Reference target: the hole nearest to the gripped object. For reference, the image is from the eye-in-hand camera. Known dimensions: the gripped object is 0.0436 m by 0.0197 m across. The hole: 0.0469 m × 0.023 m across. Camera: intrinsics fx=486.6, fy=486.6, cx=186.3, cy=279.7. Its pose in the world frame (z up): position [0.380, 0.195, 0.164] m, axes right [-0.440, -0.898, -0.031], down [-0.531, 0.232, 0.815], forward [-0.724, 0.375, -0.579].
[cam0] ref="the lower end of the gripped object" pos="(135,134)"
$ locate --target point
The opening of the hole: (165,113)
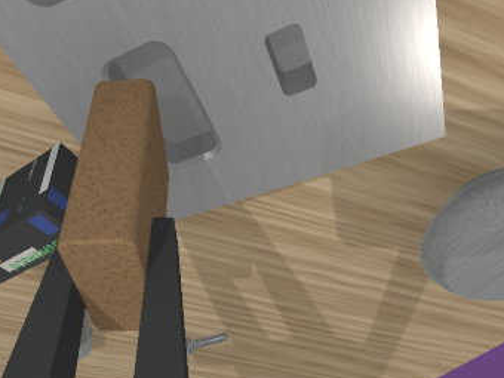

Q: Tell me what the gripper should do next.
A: Turn the gripped object 21° counterclockwise, as seen from its back end. Shift the gripped object 9.7 mm right and 5.9 mm to the near side. Then push it straight in.

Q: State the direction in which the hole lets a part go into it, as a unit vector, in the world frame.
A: [0.00, 0.00, -1.00]

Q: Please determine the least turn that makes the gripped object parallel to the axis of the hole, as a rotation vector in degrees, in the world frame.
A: [0, 0, 0]

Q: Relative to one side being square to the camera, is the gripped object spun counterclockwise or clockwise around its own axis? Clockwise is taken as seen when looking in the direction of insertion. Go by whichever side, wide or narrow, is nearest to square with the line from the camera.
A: counterclockwise

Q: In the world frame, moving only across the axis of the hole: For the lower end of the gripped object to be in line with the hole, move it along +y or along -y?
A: -y

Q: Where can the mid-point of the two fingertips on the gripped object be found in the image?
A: (123,228)

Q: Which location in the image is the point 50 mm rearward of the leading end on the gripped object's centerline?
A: (119,243)

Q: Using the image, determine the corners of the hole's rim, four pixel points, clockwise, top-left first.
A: (101,70), (162,41), (221,150), (167,169)

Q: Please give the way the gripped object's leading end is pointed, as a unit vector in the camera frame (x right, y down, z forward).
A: [0.03, -0.82, 0.58]

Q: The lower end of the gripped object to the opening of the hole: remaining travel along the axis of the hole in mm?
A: 6.5 mm

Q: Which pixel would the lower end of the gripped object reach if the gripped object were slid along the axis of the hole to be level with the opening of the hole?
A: (137,123)
